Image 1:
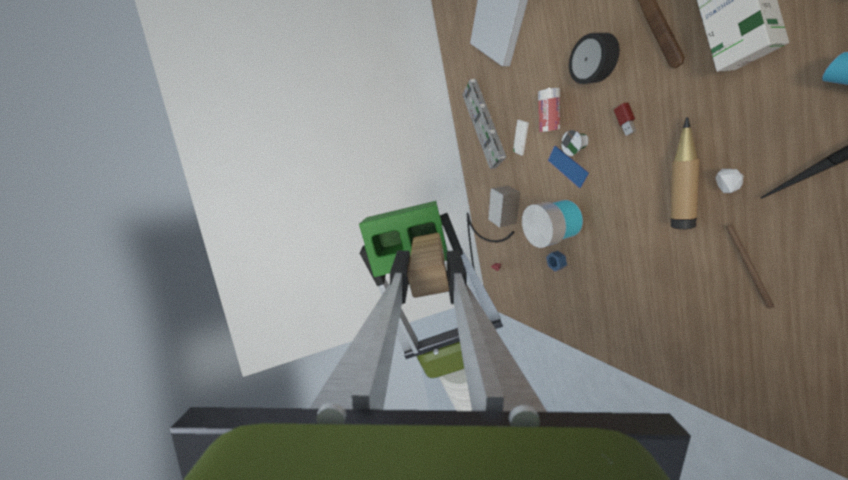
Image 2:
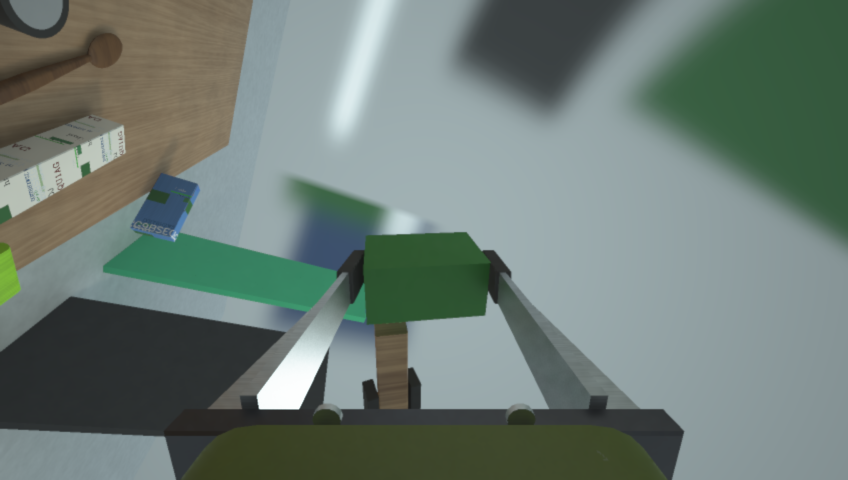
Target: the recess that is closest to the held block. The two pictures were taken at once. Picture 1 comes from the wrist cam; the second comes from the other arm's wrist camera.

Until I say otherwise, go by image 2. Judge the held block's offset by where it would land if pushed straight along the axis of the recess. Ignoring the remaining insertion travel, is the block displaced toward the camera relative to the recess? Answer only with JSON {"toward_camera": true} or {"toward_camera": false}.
{"toward_camera": true}
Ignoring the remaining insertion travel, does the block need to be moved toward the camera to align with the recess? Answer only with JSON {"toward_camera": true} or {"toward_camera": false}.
{"toward_camera": false}
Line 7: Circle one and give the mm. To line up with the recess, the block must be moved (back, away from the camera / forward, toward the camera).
Back, away from the camera, 3.3 mm
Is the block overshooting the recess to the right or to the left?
left
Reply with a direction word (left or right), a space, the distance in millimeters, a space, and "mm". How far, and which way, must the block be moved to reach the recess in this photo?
right 2.8 mm
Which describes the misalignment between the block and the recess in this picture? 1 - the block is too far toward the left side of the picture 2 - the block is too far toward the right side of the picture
1
